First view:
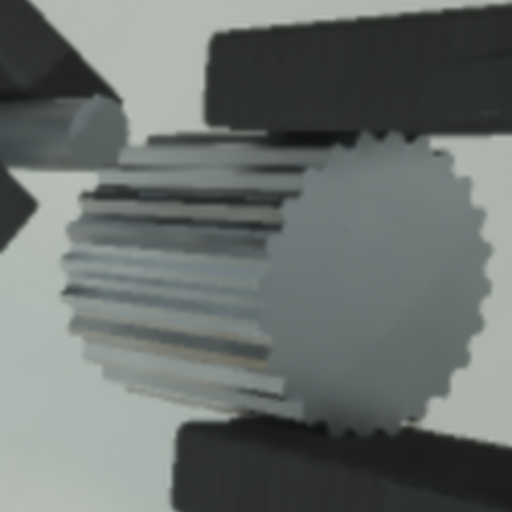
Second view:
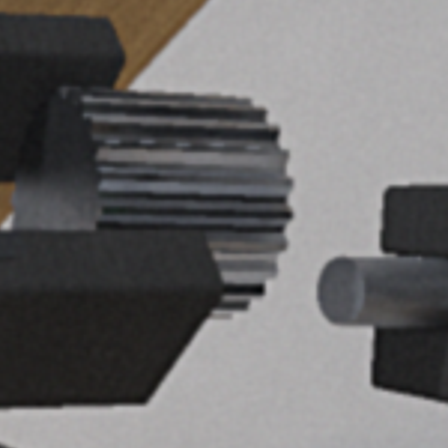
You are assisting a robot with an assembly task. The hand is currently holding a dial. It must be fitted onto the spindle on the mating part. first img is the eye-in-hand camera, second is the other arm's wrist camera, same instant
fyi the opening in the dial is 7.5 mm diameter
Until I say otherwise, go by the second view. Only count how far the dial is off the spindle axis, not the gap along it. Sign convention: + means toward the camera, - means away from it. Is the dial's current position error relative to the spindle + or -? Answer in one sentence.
The error is -.
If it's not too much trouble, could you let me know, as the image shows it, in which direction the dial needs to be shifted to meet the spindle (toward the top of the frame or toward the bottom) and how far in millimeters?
Toward the bottom of the frame, 8.4 mm
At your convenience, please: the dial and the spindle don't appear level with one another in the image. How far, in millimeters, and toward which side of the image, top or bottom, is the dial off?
Toward the top, 8.4 mm
